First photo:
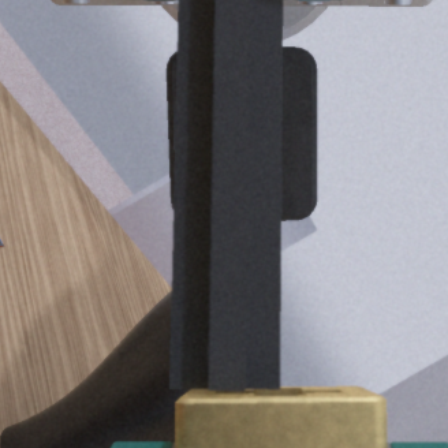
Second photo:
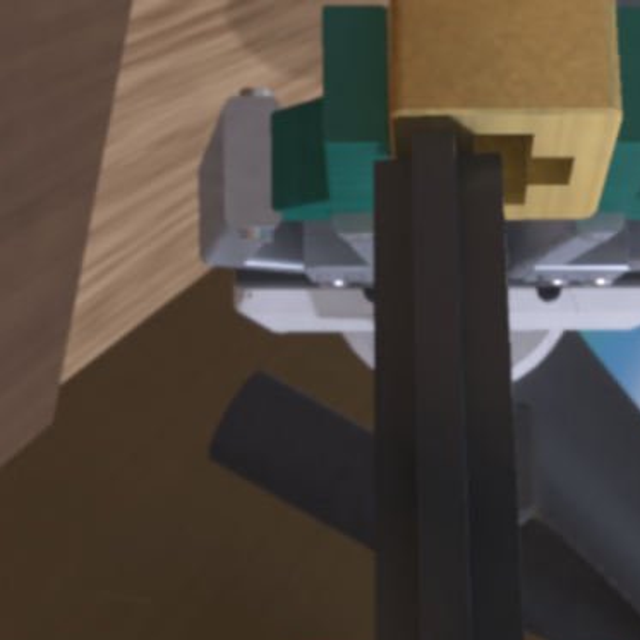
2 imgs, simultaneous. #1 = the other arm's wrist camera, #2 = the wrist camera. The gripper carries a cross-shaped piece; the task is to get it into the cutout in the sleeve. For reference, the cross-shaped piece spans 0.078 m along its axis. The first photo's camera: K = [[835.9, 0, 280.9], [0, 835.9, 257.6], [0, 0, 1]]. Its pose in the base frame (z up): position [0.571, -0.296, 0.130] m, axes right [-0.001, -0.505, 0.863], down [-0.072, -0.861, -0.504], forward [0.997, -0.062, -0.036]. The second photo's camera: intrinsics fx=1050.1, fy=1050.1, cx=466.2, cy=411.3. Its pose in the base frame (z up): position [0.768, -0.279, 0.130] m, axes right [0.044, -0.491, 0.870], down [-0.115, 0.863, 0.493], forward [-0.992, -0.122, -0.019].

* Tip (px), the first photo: x=224, y=388
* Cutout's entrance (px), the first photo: x=279, y=391
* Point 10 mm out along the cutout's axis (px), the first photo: x=278, y=304
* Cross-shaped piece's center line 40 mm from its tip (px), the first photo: x=229, y=57
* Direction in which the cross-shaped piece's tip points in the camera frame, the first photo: [-0.01, 0.99, -0.12]
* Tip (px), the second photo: x=438, y=166
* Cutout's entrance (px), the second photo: x=501, y=172
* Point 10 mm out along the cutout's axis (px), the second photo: x=503, y=262
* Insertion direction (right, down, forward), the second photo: [-0.01, -0.96, 0.28]
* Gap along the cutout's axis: 0.3 mm
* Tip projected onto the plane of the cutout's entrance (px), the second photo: x=438, y=164
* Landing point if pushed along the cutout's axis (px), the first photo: x=224, y=391

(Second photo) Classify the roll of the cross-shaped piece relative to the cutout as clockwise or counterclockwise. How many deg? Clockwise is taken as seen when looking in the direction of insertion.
Counterclockwise, 4.9°

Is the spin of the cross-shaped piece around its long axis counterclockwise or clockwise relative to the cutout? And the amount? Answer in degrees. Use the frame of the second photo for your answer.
Counterclockwise, 4.9°

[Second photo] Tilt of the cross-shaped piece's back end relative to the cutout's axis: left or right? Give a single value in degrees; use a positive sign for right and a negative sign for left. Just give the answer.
1.0

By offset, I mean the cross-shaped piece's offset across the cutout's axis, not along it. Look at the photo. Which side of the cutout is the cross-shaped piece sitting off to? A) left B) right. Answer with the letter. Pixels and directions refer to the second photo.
A

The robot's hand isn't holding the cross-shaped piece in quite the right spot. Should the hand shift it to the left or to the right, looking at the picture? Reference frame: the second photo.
It should shift it to the right.

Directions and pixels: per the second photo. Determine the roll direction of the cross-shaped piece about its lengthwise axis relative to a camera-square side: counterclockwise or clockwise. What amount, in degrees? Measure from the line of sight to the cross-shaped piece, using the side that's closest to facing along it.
Counterclockwise, 5.0°

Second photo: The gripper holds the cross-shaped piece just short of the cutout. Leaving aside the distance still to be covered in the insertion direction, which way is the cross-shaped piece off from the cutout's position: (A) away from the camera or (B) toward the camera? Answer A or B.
B
